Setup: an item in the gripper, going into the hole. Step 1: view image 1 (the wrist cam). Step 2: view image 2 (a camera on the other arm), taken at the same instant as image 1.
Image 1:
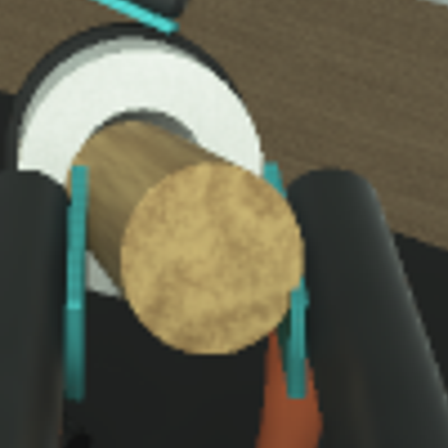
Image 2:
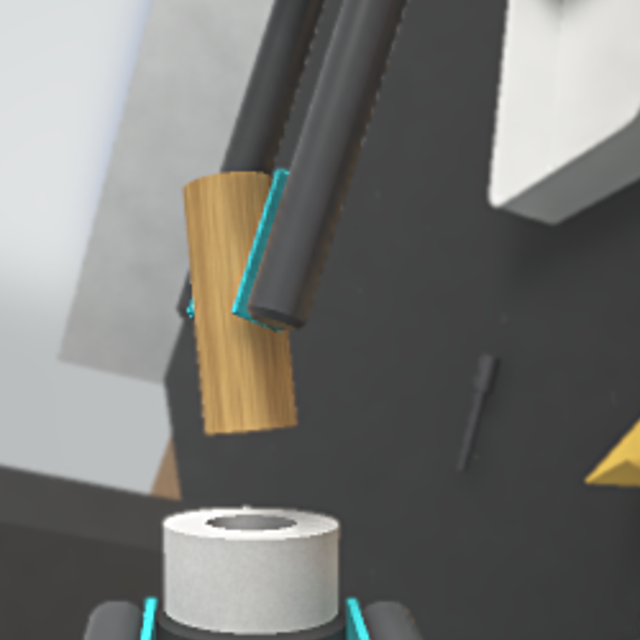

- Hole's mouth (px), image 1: (141, 174)
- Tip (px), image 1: (133, 192)
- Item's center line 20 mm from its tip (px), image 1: (166, 219)
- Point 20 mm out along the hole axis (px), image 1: (157, 209)
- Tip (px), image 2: (251, 429)
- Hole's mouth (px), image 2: (250, 522)
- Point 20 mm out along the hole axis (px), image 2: (250, 405)
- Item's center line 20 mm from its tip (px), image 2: (239, 310)
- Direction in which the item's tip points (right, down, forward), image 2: [0.10, 1.00, 0.00]
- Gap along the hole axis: 16.2 mm
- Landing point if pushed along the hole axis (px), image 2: (251, 525)
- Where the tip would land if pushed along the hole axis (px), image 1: (122, 165)
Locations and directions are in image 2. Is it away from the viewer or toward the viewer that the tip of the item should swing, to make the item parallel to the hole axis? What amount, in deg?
2.2 deg away
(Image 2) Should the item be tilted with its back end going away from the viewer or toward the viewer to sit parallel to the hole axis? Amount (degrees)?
2.2 deg toward
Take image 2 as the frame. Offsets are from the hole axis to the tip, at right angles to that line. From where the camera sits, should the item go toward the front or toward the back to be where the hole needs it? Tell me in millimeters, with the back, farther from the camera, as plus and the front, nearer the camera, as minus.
+2.5 mm
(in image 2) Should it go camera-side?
No.
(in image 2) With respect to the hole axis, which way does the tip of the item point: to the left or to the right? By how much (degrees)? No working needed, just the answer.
5.5 deg right
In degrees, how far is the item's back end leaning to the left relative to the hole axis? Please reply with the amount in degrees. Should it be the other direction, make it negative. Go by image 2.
5.5
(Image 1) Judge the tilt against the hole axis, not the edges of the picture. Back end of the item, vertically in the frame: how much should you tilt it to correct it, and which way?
3.9°, down
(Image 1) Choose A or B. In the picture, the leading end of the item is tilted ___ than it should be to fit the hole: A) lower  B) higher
A
